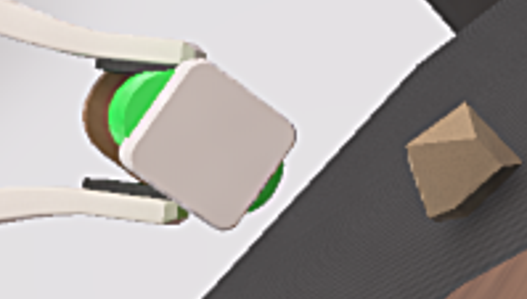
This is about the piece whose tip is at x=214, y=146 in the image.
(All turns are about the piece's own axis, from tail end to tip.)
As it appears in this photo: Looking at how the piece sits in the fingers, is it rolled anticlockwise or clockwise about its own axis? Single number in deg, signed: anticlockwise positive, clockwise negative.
-29
